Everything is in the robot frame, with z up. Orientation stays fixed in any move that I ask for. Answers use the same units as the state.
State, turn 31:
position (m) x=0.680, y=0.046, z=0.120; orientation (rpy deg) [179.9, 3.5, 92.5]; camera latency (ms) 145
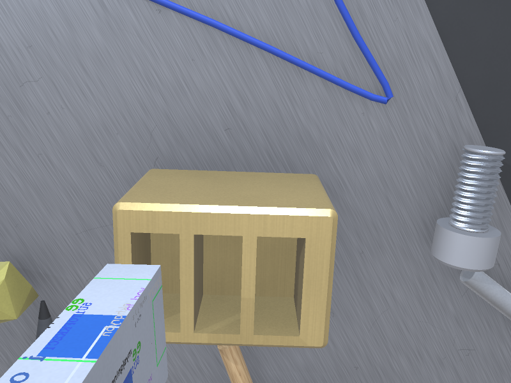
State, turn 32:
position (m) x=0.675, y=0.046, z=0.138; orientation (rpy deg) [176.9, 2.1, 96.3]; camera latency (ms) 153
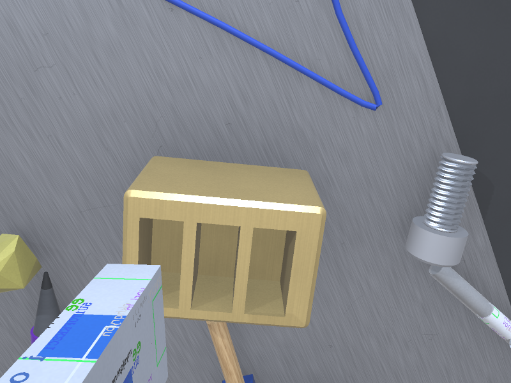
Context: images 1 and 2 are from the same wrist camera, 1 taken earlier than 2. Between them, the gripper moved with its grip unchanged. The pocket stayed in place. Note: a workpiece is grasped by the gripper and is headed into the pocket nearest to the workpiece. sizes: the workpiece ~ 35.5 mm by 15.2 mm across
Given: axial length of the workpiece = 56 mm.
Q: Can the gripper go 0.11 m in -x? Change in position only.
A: x=-0.110, y=0.000, z=0.000
